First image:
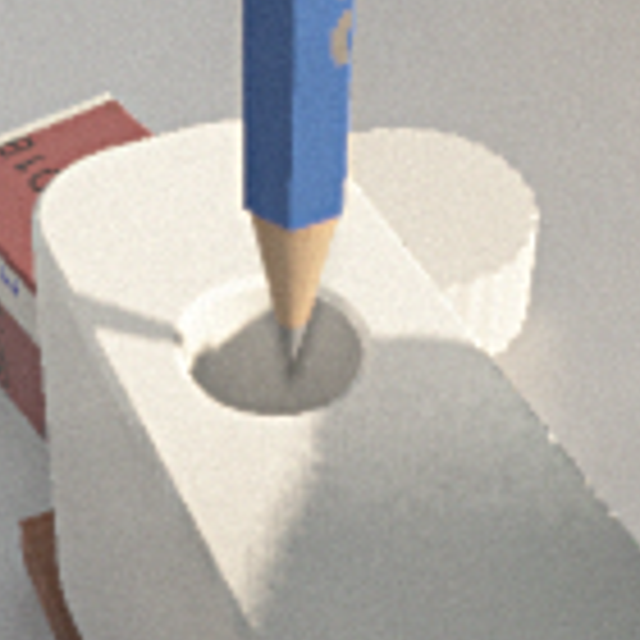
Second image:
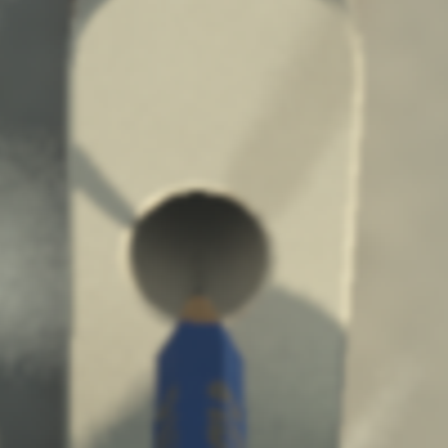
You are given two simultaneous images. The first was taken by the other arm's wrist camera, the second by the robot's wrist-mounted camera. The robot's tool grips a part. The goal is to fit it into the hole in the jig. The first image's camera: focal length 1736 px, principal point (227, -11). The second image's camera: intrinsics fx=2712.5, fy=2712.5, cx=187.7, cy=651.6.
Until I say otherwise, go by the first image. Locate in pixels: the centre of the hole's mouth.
(272, 342)

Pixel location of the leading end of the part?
(290, 354)

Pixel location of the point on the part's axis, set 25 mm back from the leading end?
(297, 75)

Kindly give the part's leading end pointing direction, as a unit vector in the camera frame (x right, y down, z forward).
[0.00, 0.84, 0.54]

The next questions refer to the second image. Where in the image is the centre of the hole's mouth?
(197, 259)

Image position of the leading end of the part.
(198, 291)

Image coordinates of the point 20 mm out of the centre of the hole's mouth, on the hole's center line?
(198, 345)

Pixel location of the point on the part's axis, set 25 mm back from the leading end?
(199, 404)

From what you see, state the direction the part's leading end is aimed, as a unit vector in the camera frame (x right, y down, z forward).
[0.00, -0.50, 0.86]

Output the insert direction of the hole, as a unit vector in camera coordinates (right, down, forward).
[0.00, -0.50, 0.86]

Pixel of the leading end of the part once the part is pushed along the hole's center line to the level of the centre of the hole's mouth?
(198, 286)

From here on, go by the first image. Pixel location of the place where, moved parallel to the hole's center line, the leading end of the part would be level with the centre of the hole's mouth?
(290, 366)

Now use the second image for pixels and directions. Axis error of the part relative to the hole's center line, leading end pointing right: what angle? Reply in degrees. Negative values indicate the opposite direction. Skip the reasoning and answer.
0

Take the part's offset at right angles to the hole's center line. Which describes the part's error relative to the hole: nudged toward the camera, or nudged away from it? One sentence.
It's nudged away from the camera.

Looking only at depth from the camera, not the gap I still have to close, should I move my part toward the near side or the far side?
Toward the near side.

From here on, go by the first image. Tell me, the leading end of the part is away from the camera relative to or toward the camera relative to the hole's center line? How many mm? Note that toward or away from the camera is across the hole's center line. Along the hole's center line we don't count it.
toward, 2 mm
